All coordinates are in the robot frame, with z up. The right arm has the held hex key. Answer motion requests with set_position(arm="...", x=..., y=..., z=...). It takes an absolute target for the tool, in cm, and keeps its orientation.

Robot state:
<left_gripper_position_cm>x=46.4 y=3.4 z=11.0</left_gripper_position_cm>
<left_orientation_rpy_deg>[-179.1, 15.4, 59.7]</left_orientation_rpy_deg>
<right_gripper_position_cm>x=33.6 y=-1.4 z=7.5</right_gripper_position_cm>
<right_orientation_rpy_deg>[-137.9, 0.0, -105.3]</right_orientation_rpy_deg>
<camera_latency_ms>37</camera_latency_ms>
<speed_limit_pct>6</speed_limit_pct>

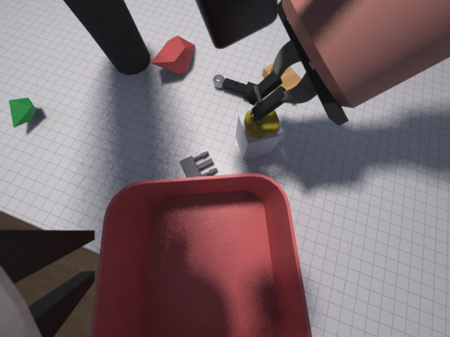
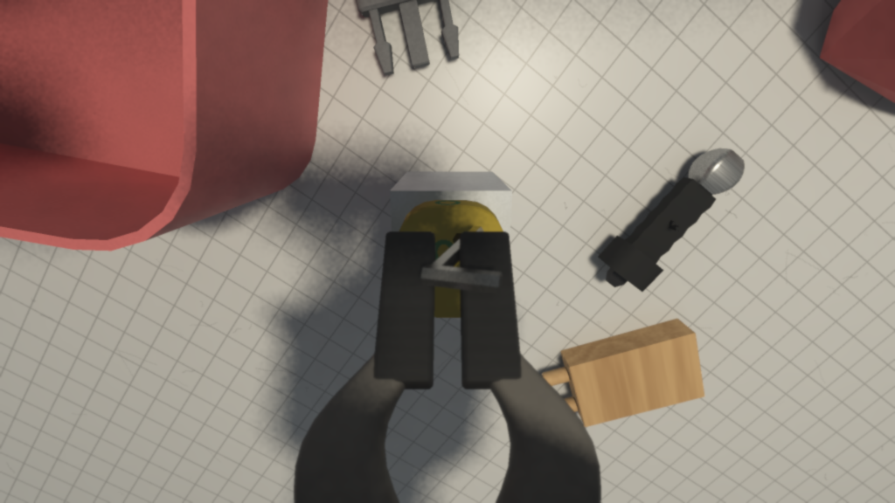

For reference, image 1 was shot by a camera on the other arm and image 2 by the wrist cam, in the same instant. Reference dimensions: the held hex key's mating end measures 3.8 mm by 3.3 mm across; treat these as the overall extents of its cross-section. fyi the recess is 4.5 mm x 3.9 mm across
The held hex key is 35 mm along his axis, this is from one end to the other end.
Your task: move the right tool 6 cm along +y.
set_position(arm="right", x=33.6, y=4.6, z=7.5)
